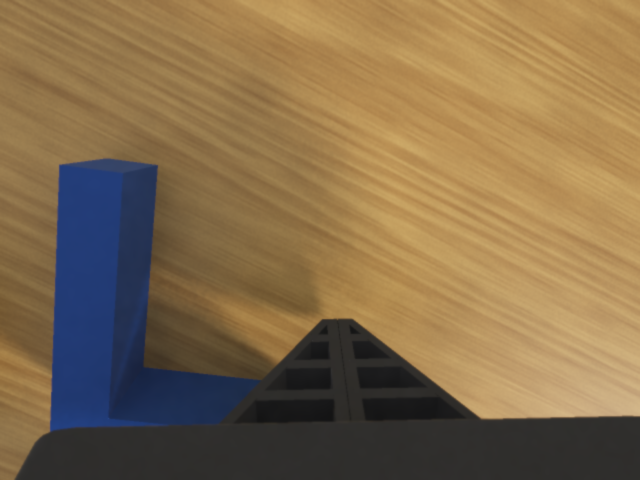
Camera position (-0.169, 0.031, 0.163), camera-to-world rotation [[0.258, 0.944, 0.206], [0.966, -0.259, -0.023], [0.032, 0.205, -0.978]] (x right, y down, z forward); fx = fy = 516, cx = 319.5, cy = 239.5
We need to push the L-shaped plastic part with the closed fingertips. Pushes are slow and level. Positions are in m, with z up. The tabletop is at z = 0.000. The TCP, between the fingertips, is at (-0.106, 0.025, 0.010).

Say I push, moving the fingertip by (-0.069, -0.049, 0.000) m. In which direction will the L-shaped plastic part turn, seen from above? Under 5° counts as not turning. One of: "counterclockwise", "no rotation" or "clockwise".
counterclockwise
